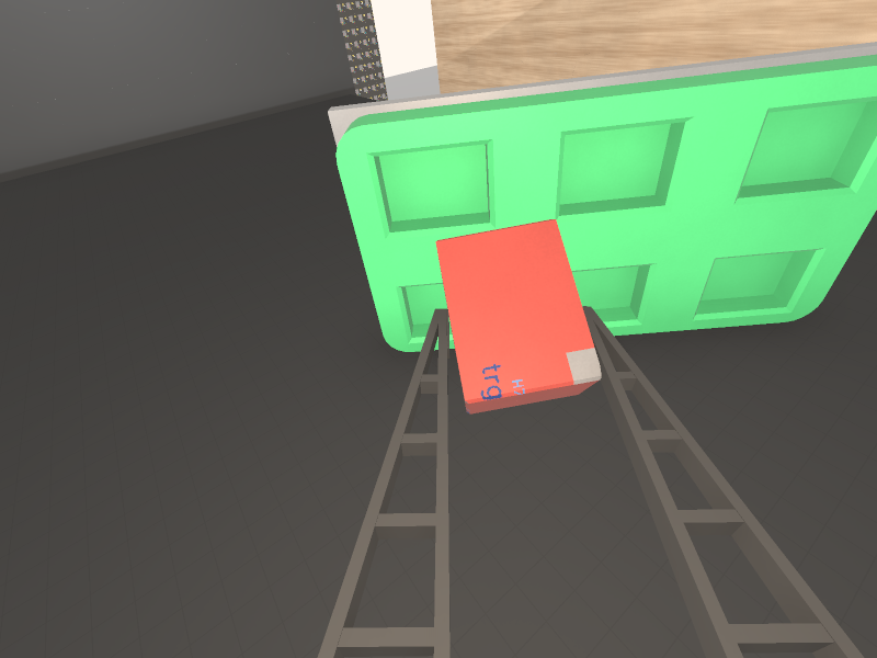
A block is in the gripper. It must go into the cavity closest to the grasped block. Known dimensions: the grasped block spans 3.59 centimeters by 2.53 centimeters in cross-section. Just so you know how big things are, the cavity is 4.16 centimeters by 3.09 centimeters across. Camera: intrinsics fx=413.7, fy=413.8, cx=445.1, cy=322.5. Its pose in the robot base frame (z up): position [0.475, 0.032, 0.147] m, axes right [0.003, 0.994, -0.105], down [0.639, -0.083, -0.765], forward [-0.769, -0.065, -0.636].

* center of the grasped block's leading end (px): [493, 249]
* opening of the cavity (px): [434, 193]
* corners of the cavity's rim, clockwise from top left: [372, 158], [487, 145], [490, 225], [389, 235]
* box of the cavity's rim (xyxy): [372, 145, 490, 235]
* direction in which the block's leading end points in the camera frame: [-0.17, -0.93, 0.33]
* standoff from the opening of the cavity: 0.0358 m
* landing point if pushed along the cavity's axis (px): [484, 203]
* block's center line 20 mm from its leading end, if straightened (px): [499, 284]

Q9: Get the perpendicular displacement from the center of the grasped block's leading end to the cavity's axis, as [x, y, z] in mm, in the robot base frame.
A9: [0.0, -18.9, 5.9]

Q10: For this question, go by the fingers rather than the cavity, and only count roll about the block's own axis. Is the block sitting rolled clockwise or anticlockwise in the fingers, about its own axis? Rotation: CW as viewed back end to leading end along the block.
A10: anticlockwise

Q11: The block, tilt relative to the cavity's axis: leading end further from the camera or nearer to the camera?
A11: nearer

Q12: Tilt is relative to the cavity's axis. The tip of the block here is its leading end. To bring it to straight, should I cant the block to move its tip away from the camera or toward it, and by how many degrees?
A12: Tip away from the camera, 31°

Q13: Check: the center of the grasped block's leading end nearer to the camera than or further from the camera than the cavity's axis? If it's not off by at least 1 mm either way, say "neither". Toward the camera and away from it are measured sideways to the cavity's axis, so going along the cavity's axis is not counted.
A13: further

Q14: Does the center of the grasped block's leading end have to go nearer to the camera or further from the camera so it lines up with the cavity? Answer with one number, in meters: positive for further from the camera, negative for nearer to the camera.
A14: -0.0057

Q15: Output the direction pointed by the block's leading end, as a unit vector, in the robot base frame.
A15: [-0.85, -0.11, 0.52]

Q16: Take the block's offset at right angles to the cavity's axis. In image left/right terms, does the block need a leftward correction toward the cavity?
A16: Yes

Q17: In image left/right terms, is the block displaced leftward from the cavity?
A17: No

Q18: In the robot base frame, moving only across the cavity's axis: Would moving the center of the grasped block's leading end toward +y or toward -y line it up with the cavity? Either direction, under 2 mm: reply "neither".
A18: -y

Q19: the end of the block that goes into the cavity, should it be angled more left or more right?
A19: right

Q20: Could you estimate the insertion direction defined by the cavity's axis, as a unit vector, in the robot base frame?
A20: [-1.00, 0.00, 0.00]

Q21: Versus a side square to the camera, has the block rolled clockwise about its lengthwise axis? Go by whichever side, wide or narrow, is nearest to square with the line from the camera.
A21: yes
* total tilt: 32°
